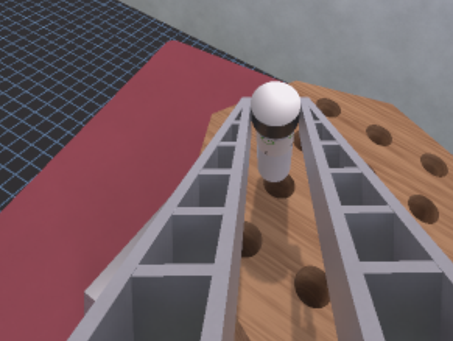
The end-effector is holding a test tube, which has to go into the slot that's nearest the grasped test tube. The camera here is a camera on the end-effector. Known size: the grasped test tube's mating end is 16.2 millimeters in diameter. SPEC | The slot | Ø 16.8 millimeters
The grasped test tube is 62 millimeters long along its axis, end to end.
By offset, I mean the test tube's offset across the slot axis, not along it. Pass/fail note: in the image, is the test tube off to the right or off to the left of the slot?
Off to the left
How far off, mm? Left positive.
5.4 mm
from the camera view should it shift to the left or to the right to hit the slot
to the right
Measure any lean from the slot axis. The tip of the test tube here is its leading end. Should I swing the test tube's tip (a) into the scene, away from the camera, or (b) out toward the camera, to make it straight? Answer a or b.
b
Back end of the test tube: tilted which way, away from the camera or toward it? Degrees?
Toward the camera, 20°
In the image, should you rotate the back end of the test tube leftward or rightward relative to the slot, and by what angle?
Rightward, 7°
